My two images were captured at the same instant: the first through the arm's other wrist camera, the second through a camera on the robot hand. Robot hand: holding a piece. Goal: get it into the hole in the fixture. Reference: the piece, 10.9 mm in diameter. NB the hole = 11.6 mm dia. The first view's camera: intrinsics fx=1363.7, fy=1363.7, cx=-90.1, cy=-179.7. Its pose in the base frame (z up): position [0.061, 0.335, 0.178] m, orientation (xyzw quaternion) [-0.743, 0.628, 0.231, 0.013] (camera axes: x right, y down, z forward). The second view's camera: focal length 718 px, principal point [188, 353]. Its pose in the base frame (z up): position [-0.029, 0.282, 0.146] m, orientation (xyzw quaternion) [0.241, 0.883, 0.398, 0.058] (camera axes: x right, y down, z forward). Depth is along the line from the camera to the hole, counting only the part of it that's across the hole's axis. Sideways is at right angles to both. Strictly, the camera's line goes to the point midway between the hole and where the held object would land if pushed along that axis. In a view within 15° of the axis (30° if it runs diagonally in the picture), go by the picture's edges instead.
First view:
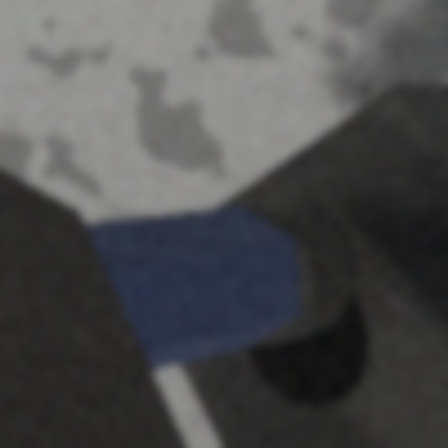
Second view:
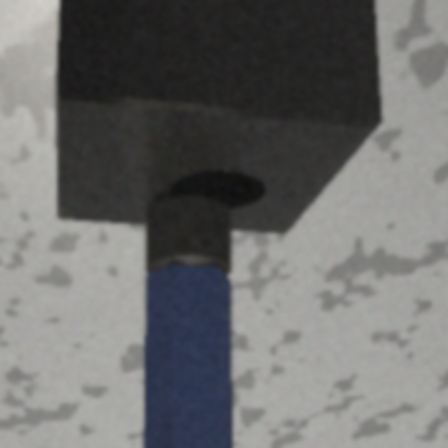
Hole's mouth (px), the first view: [304, 334]
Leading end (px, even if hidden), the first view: [296, 265]
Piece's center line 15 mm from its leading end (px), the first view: [208, 281]
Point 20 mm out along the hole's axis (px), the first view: [182, 366]
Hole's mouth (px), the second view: [217, 191]
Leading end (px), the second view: [188, 207]
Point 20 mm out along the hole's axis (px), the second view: [219, 354]
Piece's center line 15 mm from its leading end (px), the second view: [188, 322]
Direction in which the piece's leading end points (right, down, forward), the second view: [0.00, -0.98, 0.20]
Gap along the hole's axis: 0.02 cm
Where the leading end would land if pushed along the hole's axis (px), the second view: [188, 206]
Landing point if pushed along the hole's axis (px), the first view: [297, 265]
